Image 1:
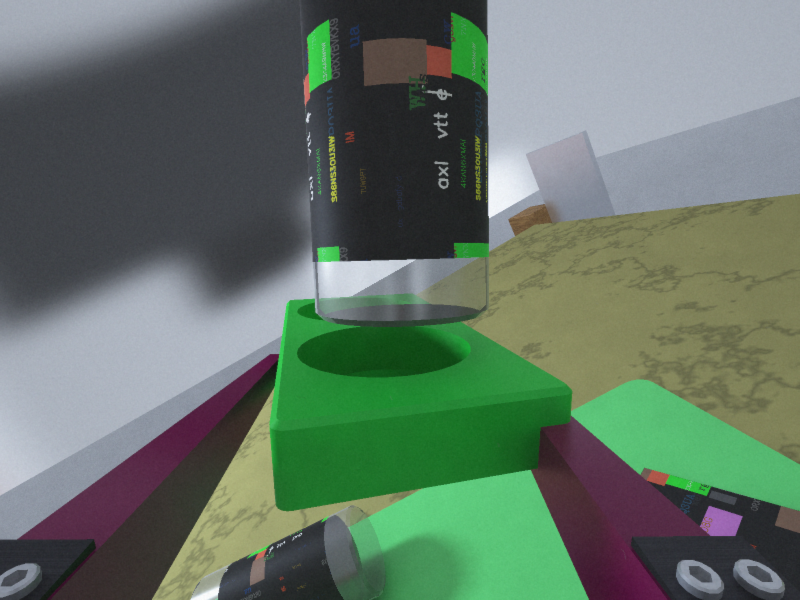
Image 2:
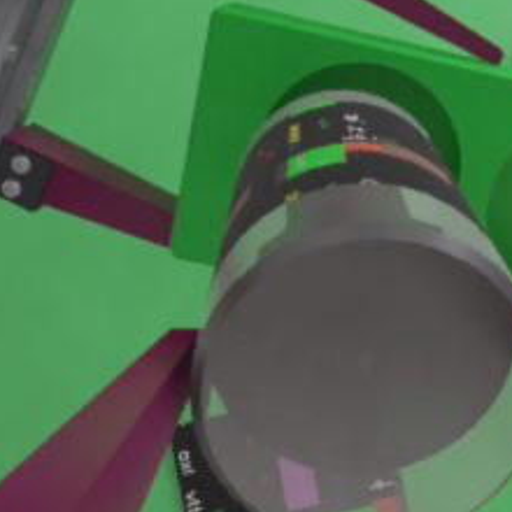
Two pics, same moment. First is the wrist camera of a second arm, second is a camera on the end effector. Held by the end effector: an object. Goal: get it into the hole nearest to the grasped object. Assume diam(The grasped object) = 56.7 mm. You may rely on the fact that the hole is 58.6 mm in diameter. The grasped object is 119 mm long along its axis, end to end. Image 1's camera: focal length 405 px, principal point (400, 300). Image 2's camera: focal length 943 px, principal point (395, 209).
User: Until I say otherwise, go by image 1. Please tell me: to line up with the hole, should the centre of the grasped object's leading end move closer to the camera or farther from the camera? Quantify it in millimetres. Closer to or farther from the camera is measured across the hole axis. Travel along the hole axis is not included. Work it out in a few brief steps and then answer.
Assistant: Image 1: leading end at (402, 313), hole at (384, 345)
Image 2: leading end at (340, 190), hole at (358, 164)
Let g be the gap along the axis, d the offset away from image 1's camera, and s the offset to the right in image 1
s ≈ 6.3 mm
In image 1 it looks 10.6 mm out along the axis: 0.96 g + 0.29 d - 0.01 s = 10.6
In image 2 it looks -4.4 mm across the axis (right is positive): 0.93 d - 0.36 s = -4.4
Solving: g = 11.8 mm, d = -2.3 mm
Answer: Farther, 2.3 mm

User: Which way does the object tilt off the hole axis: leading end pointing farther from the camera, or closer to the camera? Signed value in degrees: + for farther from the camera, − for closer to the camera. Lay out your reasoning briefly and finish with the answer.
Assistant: If it were straight, the object would be seen about 78° from end-on
It's seen about 82° from end-on
Its rear end leans 82 - 78 = 4° farther from the camera, so its leading end points closer to the camera
Answer: -4

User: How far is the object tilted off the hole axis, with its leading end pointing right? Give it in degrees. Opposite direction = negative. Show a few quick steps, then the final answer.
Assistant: Leading end at (402, 313)
50 mm back along its center line: (398, 158)
If it were straight, that would be at (400, 156)
The difference has a component of 2.2 px left
At about 3.17 px/mm, that's 2.2 / 3.17 = 0.7 mm
Its rear end leans asin(0.7 / 50) = 1° that way, so its leading end points right
Answer: +1
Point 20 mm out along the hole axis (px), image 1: (383, 288)
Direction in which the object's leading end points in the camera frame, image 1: [0.03, 0.99, 0.10]
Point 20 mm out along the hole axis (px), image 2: (357, 181)
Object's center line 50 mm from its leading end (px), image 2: (350, 251)
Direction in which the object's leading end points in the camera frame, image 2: [-0.10, -0.29, 0.95]
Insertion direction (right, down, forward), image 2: [-0.02, -0.27, 0.96]
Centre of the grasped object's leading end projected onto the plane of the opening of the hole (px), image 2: (342, 180)
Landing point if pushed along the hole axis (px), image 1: (402, 347)
